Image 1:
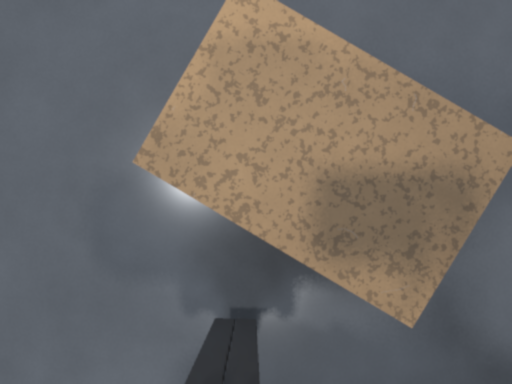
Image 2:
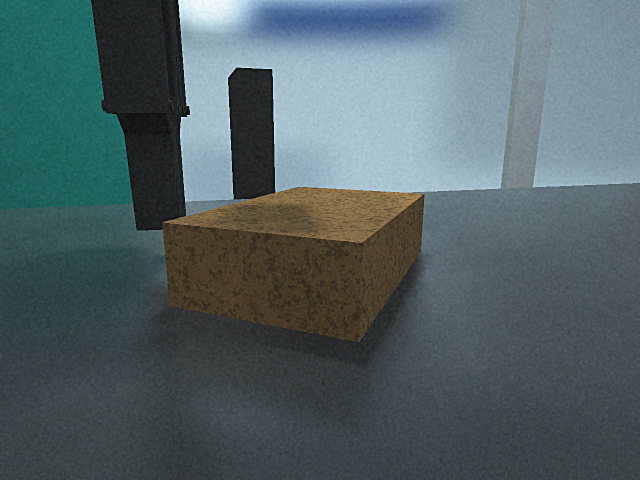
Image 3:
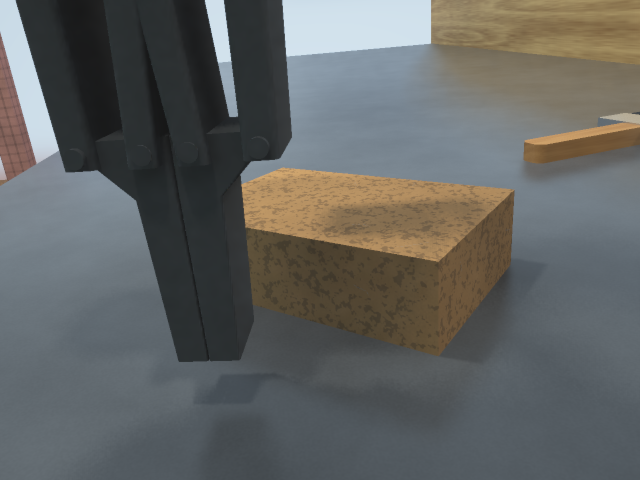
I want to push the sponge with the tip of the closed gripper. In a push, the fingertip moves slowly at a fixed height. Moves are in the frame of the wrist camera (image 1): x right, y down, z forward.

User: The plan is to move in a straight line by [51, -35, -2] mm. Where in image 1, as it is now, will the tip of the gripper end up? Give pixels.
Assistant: [370, 254]

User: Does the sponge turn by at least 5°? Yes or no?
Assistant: Yes

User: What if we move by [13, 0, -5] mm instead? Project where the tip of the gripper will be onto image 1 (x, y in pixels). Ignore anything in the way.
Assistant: [268, 350]
